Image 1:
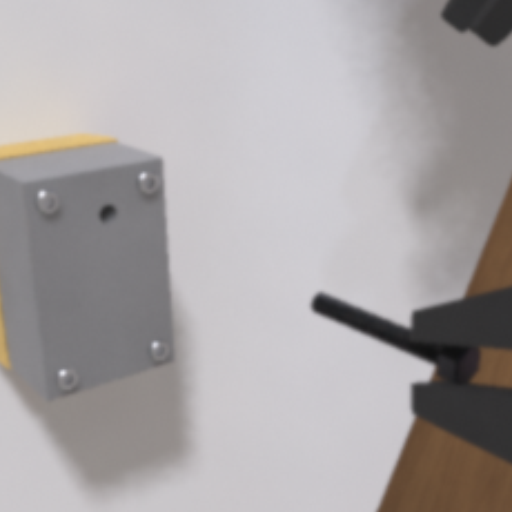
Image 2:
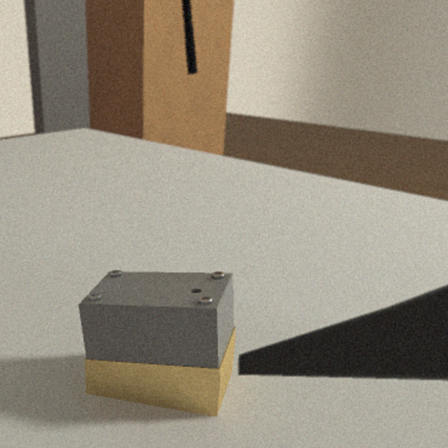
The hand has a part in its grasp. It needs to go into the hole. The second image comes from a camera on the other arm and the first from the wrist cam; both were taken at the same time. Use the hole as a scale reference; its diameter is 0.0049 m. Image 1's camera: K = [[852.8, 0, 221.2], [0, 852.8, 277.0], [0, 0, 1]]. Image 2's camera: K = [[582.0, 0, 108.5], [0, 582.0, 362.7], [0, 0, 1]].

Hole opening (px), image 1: (108, 214)
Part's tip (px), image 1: (317, 302)
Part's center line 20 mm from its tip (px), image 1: (408, 341)
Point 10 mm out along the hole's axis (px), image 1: (127, 223)
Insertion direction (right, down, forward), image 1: [-0.56, -0.27, 0.78]
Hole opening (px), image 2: (195, 291)
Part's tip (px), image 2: (192, 73)
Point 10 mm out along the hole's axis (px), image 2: (194, 267)
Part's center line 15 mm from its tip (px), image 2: (188, 24)
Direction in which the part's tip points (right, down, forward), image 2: [0.18, 0.82, 0.54]
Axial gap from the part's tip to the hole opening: 80.6 mm
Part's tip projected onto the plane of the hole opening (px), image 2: (201, 291)
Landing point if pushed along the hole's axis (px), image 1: (107, 205)
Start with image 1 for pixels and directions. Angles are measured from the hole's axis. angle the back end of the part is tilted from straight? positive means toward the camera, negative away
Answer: -5.6°
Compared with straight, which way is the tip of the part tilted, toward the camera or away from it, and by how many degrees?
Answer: Toward the camera, 5.6°
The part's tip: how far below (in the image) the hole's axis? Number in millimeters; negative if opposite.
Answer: -1.9
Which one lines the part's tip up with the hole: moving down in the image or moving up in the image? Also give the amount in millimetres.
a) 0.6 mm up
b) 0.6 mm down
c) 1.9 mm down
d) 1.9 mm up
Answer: c
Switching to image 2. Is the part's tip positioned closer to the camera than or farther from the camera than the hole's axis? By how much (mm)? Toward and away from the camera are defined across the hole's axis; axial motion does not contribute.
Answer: 0.4 mm closer
